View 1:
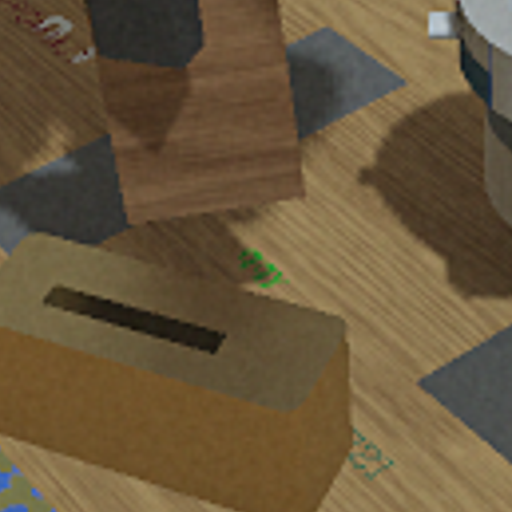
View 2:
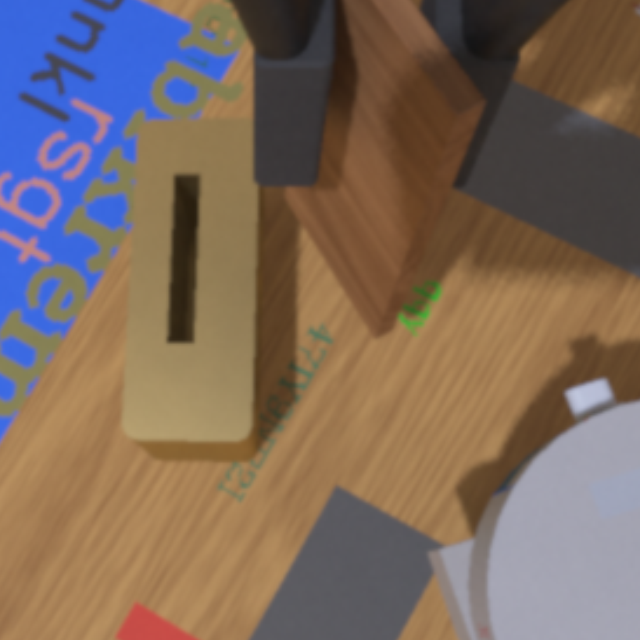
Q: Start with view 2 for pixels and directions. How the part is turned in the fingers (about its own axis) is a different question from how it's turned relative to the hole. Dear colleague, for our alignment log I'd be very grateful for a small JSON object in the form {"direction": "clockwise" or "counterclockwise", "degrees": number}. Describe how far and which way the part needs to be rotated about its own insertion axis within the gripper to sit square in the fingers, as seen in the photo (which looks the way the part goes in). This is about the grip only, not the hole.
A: {"direction": "clockwise", "degrees": 30.5}
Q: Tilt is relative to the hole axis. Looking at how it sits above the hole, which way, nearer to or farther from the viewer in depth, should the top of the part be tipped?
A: Toward the viewer
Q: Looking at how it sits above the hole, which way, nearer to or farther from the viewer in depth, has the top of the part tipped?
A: Away from the viewer
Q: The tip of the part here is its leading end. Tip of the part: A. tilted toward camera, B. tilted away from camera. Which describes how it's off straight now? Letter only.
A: A
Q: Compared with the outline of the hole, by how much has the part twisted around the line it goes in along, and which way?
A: Anticlockwise, 30.5°.
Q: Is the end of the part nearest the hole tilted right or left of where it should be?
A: left
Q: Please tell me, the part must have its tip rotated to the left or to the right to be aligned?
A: To the right.
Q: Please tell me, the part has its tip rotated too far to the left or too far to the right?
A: Too far to the left.
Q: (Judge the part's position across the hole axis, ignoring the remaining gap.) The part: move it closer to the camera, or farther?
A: Farther
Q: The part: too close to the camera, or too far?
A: Too close
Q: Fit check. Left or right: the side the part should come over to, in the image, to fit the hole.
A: Left
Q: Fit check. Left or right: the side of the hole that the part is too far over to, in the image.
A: Right
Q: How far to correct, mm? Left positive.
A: 30 mm
